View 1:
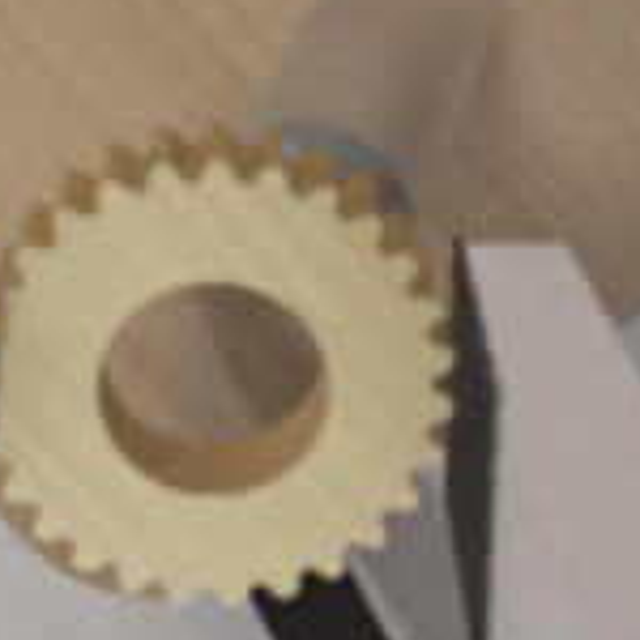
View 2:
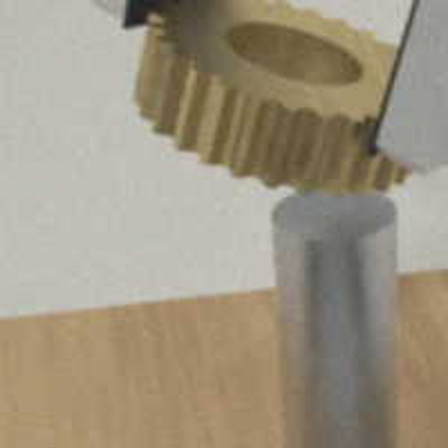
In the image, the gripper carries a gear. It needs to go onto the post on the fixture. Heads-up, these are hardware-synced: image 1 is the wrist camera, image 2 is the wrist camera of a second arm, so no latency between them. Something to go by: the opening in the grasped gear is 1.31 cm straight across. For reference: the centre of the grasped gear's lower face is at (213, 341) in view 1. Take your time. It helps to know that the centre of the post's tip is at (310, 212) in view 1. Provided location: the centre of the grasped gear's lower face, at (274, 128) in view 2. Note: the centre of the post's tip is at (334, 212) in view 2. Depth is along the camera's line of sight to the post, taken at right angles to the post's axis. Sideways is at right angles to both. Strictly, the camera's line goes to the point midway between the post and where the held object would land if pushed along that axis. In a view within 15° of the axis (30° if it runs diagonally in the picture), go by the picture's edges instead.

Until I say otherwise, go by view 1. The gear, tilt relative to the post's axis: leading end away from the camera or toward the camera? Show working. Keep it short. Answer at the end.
Leading end at (213, 341)
10 mm back along its center line: (213, 410)
If it were straight, that would be at (168, 433)
The difference has a component of 35.9 px toward the camera
At about 14.73 px/mm, that's 35.9 / 14.73 = 2.4 mm
Its back end leans asin(2.4 / 10) = 14° that way, so its leading end points away from the camera
So: away
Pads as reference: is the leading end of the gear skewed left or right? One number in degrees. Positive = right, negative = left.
0
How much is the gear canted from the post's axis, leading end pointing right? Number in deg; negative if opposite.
-10
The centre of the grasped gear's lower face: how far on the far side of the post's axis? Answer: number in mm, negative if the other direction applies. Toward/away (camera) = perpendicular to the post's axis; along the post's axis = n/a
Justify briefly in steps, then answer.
View 1: leading end at (213, 341), post at (310, 212)
View 2: leading end at (274, 128), post at (334, 212)
Let g be the gap along the axis, d the offset away from view 1's camera, and s the offset to the right in view 1
s ≈ -1.9 mm
In view 1 it looks 9.1 mm out along the axis: 0.52 g + 0.86 d + 0.01 s = 9.1
In view 2 it looks 7.9 mm out along the axis: 0.9 g - 0.24 d - 0.35 s = 7.9
Solving: g = 9.4 mm, d = 4.9 mm
So: 4.9
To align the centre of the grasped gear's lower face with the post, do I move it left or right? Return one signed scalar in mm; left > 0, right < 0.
-1.9
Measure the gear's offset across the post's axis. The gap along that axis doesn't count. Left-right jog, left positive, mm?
-1.9 mm
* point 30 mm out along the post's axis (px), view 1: (181, 490)
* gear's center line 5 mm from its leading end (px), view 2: (288, 77)
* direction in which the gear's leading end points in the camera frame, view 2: [-0.26, 0.78, 0.57]
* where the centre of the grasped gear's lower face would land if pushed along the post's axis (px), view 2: (279, 220)
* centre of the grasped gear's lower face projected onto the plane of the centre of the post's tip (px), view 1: (251, 263)
